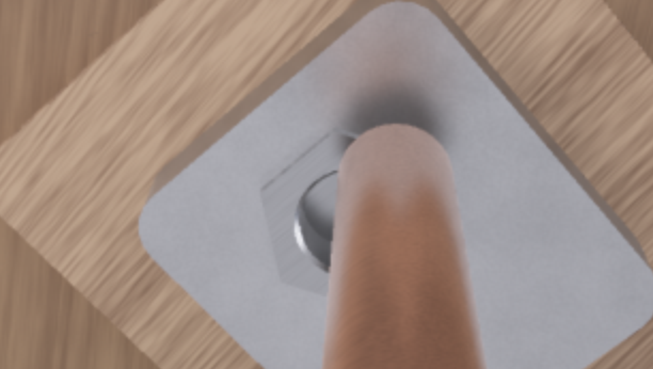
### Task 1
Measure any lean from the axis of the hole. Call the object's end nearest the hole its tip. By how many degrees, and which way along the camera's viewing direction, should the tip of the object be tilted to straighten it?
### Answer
3° toward the camera
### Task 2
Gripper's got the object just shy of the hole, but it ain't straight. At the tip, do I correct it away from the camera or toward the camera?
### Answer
Toward
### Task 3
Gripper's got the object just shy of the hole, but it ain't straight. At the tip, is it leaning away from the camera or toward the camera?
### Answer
Away
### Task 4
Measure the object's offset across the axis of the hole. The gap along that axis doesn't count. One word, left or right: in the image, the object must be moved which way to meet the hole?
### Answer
left
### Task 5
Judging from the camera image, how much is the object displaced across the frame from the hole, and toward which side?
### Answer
9.4 mm toward the right
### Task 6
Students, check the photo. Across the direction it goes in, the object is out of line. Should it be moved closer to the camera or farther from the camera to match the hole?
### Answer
Farther
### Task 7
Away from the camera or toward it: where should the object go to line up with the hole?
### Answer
Away from it
